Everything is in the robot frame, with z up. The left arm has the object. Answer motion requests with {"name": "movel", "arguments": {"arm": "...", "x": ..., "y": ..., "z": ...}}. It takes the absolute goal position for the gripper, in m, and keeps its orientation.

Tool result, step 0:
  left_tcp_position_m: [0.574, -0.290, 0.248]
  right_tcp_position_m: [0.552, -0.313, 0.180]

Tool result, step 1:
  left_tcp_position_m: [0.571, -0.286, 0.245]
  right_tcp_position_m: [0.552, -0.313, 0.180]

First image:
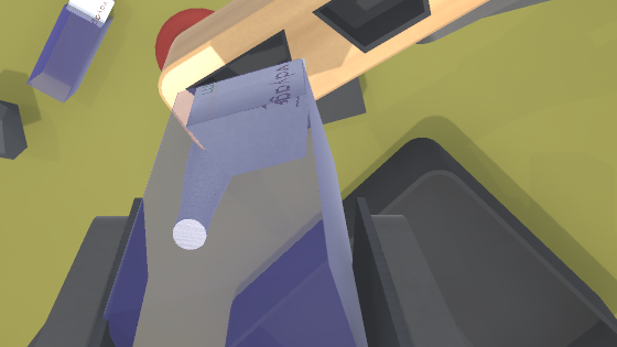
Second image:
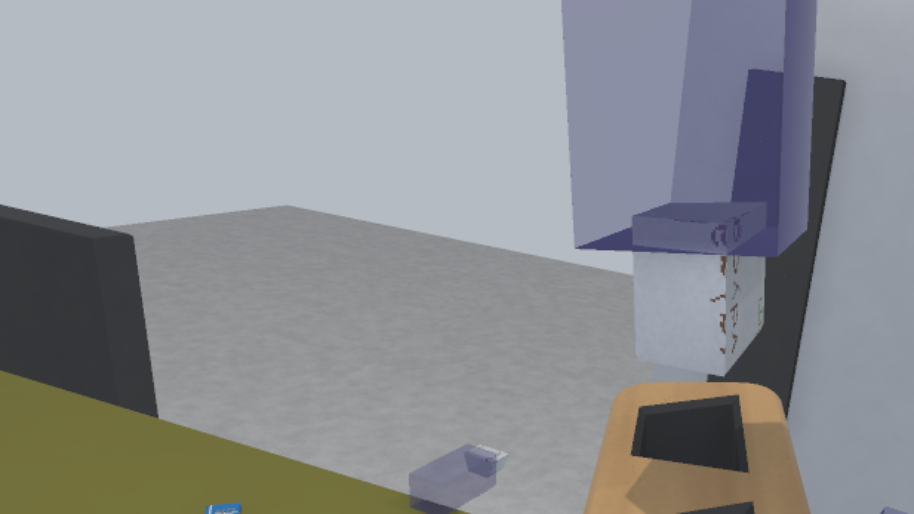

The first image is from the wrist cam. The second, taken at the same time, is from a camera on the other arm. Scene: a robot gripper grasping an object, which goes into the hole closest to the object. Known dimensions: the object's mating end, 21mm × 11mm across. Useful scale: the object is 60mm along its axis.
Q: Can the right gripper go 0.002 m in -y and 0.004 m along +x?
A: {"name": "movel", "arguments": {"arm": "right", "x": 0.556, "y": -0.315, "z": 0.180}}
